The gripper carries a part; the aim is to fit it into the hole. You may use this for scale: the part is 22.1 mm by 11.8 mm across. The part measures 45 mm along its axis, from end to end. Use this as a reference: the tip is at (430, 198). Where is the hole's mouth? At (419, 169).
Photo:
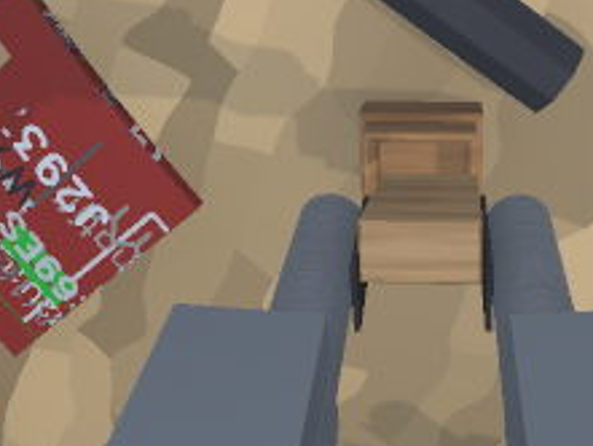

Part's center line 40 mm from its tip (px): (421, 245)
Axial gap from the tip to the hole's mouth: 25 mm
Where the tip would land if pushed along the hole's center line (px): (432, 164)
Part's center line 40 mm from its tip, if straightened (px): (425, 277)
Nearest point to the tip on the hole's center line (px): (415, 204)
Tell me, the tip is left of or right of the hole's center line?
Right
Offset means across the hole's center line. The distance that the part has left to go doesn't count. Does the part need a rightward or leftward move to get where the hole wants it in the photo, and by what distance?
Leftward, 3 mm
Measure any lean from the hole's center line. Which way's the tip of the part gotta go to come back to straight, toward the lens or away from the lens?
Toward
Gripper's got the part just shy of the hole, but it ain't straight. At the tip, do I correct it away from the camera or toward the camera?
Toward
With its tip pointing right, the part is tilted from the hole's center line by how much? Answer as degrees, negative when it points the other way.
2
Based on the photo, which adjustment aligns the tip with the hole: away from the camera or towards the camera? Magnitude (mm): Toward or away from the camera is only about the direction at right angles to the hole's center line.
Away, 2 mm
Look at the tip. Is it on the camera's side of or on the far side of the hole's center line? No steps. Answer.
Camera's side
